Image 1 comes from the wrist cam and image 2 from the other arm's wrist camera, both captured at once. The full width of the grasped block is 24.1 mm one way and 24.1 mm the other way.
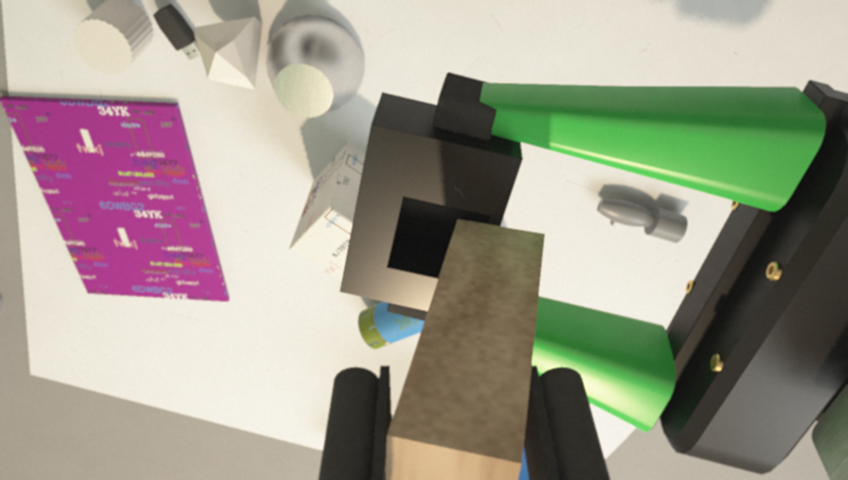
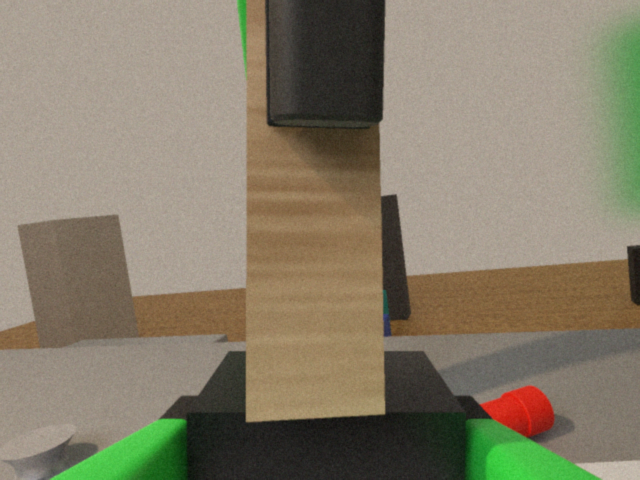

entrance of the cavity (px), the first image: [436, 242]
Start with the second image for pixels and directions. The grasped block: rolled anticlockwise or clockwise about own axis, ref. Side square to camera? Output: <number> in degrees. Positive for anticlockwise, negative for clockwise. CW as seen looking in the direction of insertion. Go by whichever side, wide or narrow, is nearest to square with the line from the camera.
6
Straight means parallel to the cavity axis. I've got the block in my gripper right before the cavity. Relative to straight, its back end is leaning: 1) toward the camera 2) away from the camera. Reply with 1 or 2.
2
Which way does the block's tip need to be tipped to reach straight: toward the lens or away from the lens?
Away from the lens, by 8°.
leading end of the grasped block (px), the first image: [495, 262]
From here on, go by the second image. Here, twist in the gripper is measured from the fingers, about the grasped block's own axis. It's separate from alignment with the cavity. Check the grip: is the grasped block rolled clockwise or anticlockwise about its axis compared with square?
clockwise
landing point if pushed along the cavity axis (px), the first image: [495, 256]
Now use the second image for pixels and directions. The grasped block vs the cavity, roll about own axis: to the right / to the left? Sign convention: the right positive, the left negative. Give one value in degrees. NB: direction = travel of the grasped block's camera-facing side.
8
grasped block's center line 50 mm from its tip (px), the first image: [470, 384]
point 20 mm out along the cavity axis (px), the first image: [433, 284]
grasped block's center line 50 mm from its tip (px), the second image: [307, 150]
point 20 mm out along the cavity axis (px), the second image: [313, 298]
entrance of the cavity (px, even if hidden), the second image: [313, 382]
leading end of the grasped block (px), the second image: [309, 399]
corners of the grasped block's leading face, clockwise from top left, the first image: [457, 219], [545, 233], [531, 303], [450, 289]
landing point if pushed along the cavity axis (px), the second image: [309, 414]
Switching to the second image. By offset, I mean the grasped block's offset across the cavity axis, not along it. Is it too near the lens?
Yes
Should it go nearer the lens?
No
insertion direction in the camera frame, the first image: [0.07, -0.54, 0.84]
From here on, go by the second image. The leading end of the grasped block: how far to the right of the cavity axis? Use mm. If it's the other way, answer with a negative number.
-0.9
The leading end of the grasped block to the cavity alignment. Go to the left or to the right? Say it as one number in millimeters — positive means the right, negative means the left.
0.9
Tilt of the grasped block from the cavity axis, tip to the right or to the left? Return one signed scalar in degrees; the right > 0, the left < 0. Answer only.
0
